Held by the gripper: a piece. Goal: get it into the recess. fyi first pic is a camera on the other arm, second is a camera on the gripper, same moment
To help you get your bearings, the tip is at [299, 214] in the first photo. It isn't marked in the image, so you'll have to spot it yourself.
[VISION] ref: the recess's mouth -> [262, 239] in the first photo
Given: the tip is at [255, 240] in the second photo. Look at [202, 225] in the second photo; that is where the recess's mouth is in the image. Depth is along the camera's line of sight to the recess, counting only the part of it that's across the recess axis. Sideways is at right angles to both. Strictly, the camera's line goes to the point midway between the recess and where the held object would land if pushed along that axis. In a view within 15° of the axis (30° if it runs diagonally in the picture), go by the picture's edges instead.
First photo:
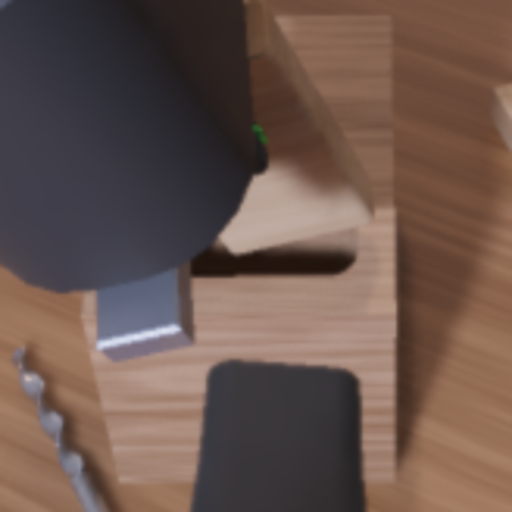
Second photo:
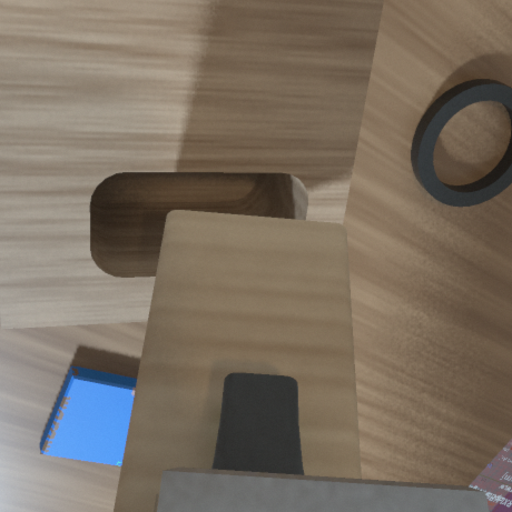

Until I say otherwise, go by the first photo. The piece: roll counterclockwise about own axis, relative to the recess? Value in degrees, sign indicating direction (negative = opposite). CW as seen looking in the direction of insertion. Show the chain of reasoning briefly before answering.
Across its tip, its midline runs from [230, 230] to [370, 198]
Matched to the recess, that would run from [230, 225] to [370, 202]
So it's rolled about 4° counterclockwise
Answer: 4

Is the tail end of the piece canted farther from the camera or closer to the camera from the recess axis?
Closer

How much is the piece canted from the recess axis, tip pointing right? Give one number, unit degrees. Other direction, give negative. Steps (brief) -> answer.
Tip at [299, 214]
10 mm back along its center line: [282, 190]
If it were straight, that would be at [297, 177]
The difference has a component of 15.8 px left
At about 5.55 px/mm, that's 15.8 / 5.55 = 2.8 mm
Its tail end leans asin(2.8 / 10) = 16° that way, so its tip points right
Answer: 16
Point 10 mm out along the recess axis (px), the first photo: [259, 203]
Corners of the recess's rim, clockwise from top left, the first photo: [171, 203], [357, 202], [357, 276], [163, 277]
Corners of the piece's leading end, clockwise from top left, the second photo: [169, 209], [344, 224], [335, 270], [170, 256]
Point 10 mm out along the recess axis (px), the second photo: [215, 254]
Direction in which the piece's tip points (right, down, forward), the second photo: [0.02, -0.74, 0.67]
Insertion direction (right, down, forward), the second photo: [-0.28, -0.55, 0.79]
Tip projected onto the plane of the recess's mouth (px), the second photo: [245, 223]
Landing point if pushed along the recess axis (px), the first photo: [301, 237]

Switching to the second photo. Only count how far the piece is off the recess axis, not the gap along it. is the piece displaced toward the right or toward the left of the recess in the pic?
toward the right

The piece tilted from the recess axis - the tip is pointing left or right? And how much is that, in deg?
21° right

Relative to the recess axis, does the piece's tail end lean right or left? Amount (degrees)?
21° left
